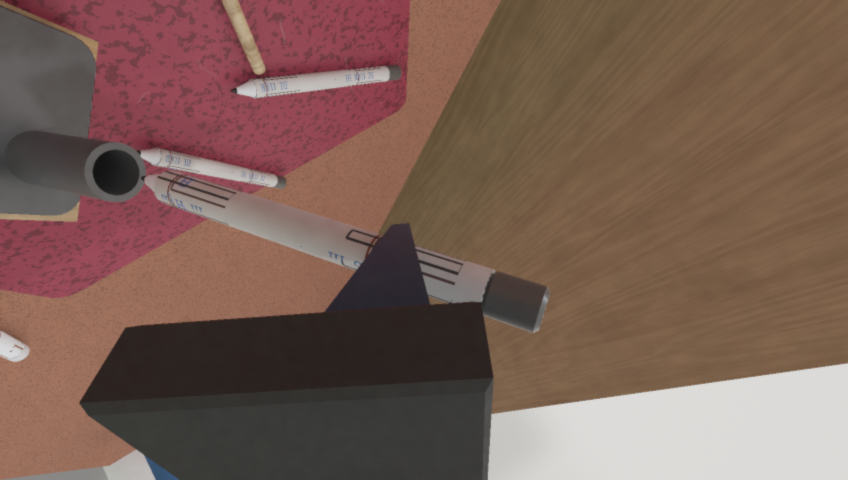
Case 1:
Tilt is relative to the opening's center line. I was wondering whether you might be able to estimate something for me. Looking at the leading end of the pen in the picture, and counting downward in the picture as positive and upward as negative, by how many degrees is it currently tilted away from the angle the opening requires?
-6°
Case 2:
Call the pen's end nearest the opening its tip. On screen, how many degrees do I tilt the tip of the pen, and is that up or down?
6°, down
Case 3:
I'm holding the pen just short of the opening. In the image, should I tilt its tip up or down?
Down
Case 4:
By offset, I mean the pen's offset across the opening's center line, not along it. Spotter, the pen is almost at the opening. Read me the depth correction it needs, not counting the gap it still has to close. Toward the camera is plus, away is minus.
-5 mm
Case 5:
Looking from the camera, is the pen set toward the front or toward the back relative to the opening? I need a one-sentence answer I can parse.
It is set toward the front.
